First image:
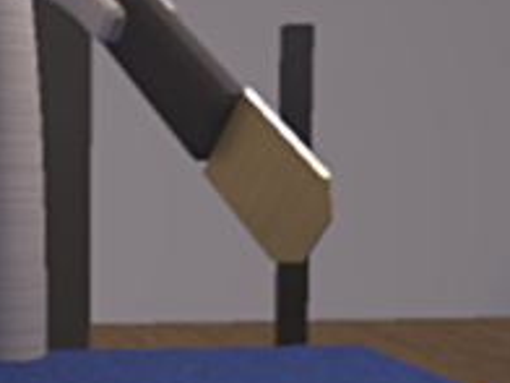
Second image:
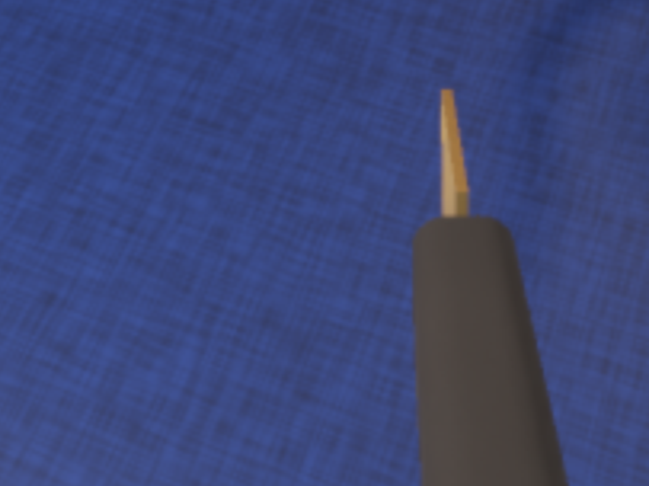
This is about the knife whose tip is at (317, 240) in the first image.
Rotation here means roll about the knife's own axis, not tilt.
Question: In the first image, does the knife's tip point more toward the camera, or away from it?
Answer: Toward

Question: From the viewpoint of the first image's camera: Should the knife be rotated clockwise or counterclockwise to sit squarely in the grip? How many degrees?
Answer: 3 degrees counterclockwise
